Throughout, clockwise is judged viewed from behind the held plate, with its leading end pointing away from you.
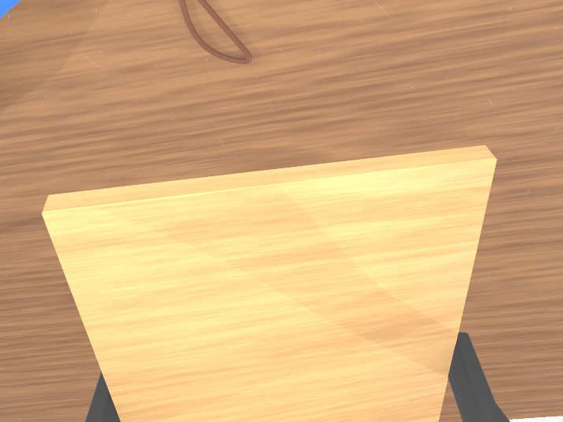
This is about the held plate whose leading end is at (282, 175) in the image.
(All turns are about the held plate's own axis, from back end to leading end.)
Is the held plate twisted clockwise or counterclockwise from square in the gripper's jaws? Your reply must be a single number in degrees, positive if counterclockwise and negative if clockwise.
-6
